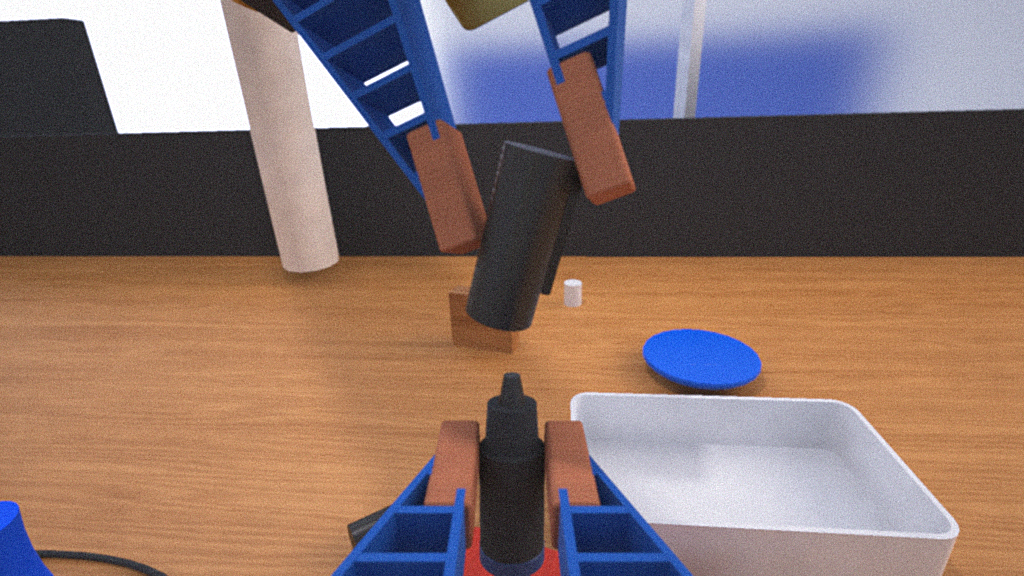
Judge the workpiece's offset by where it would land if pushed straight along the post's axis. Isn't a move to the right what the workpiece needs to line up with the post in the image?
Yes
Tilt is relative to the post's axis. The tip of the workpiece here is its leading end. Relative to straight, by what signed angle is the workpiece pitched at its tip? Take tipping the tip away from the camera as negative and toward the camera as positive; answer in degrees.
-9°
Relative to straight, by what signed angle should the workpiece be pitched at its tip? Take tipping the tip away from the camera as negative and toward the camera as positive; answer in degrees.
+9°
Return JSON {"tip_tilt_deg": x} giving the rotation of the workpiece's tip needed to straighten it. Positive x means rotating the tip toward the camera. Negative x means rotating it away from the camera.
{"tip_tilt_deg": 9}
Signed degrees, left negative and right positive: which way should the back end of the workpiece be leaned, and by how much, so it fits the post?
-14°
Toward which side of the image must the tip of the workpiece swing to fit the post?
Right
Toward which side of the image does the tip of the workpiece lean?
Left
